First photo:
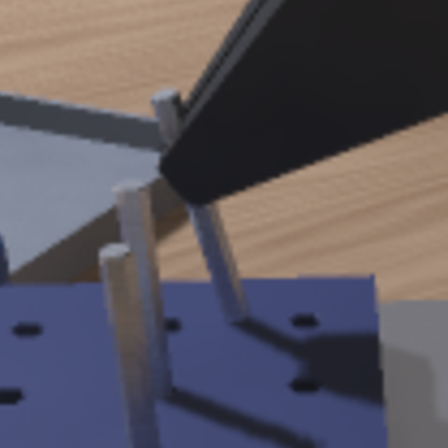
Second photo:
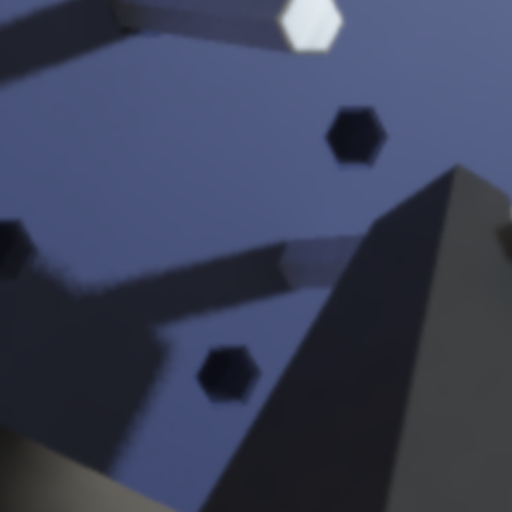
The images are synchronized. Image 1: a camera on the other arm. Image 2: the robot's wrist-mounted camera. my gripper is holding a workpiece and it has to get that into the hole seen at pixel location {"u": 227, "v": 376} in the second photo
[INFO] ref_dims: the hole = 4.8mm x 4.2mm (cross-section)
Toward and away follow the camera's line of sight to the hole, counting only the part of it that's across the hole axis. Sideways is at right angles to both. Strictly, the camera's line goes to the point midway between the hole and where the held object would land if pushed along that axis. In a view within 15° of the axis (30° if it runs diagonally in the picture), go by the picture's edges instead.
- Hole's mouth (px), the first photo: [306, 320]
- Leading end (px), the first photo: [238, 317]
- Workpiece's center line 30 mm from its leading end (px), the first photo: [176, 130]
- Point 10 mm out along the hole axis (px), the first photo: [302, 259]
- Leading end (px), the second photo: [301, 263]
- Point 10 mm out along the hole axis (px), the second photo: [279, 407]
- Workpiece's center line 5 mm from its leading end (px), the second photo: [334, 262]
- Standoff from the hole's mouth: 1 mm
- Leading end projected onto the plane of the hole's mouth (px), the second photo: [298, 262]
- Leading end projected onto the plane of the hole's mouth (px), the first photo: [238, 320]
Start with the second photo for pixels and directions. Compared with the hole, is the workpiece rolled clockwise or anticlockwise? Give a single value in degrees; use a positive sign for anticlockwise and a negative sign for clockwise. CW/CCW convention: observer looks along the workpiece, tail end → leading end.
-0.3
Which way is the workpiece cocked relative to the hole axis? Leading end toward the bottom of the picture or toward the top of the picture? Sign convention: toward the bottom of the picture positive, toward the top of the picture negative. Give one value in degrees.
+11.9
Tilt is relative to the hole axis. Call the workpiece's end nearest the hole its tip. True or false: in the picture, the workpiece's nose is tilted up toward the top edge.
False
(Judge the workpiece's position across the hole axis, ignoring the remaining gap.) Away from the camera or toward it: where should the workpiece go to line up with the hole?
Toward it
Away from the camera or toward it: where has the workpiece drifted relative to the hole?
Away from it
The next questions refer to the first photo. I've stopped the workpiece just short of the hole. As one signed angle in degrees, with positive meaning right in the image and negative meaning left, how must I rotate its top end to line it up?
11.9°
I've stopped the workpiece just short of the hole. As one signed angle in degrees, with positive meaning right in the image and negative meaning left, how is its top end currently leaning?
-11.9°
